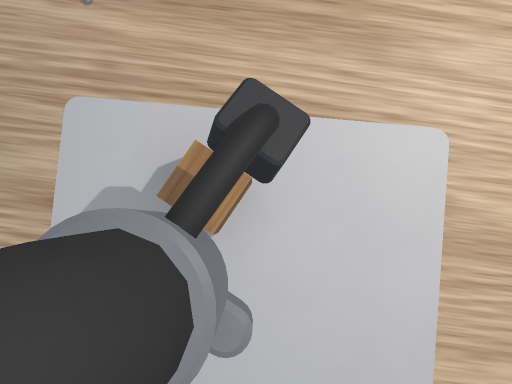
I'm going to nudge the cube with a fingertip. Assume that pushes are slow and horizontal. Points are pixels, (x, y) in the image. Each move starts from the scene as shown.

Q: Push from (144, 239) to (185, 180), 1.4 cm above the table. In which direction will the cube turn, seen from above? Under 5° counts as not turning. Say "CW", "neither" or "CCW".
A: CW

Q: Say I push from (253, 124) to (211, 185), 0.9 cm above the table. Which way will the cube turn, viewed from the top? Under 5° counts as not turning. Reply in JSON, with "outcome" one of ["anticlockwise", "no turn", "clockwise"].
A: {"outcome": "no turn"}

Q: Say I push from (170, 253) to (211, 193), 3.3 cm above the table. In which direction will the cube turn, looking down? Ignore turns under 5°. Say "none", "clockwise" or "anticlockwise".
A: anticlockwise

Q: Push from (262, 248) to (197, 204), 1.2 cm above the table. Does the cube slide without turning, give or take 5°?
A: No.

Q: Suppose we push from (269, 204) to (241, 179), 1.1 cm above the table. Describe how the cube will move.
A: It slides, and turns counterclockwise by about 25° (seen from above).

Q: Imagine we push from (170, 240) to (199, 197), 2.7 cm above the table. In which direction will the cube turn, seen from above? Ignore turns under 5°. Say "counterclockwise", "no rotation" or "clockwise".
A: no rotation
